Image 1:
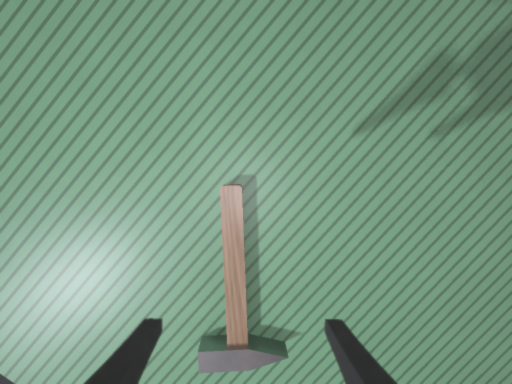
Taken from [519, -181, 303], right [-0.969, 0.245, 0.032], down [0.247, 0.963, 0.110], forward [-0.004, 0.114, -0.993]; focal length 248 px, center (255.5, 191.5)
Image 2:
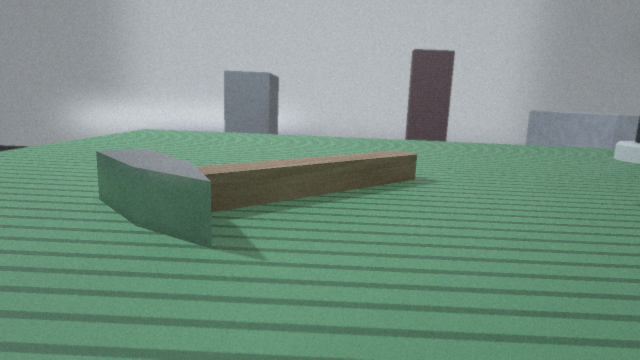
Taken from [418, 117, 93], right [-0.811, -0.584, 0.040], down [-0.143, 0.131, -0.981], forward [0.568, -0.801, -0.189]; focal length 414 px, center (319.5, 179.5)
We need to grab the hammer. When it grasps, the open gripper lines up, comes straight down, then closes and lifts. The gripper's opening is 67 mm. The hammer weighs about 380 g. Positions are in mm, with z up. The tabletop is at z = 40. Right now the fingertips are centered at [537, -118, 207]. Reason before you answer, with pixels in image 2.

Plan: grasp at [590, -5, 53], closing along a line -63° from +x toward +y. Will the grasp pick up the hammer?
Open fingertips: [136, 192] and [205, 167]
Their height above the table: 13 mm
Way in: a finger hits the hammer at [133, 168].
Answer: No
